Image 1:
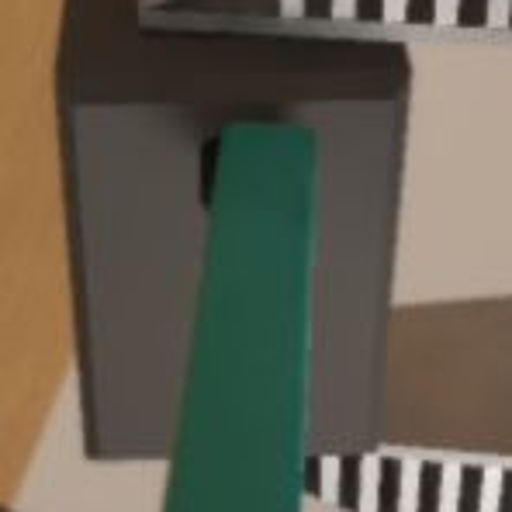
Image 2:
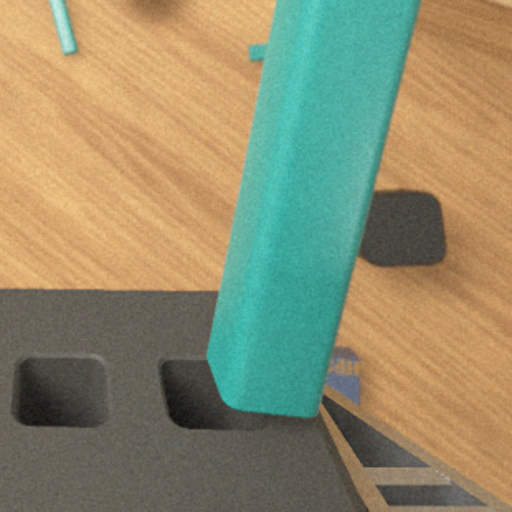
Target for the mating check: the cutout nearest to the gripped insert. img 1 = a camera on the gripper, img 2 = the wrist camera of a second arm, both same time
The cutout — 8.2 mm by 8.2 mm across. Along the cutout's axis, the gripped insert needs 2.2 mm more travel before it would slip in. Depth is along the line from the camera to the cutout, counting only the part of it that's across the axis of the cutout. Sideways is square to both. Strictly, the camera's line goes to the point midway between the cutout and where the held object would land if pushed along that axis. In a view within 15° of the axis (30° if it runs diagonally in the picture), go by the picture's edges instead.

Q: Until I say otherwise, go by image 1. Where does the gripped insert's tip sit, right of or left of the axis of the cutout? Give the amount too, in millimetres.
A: 2.1 mm right
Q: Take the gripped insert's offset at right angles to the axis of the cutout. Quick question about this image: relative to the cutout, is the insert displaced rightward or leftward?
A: It's displaced rightward.
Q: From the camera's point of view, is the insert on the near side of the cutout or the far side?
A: The near side.
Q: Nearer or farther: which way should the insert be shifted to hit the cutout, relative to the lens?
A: Farther
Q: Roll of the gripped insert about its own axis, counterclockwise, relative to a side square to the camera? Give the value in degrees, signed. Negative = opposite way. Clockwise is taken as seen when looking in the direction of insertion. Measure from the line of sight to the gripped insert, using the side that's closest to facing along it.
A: 4
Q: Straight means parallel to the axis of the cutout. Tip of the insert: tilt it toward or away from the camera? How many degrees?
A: Toward, 7°
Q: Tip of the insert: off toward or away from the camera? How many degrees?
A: Away, 7°
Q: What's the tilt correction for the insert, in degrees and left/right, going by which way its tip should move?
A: 6° left
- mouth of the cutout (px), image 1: (246, 176)
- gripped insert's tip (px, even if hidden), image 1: (269, 161)
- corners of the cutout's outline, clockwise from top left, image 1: (198, 140), (294, 138), (292, 211), (199, 213)
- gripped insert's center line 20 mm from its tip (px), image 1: (253, 317)
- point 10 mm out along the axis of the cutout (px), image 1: (251, 257)
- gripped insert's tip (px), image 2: (258, 385)
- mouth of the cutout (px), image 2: (210, 389)
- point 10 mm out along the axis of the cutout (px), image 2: (221, 296)
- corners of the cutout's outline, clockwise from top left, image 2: (158, 356), (244, 357), (270, 427), (172, 426)
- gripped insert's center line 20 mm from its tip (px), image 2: (307, 164)
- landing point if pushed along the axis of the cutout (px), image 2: (255, 406)
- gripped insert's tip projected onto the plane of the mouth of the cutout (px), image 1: (267, 144)
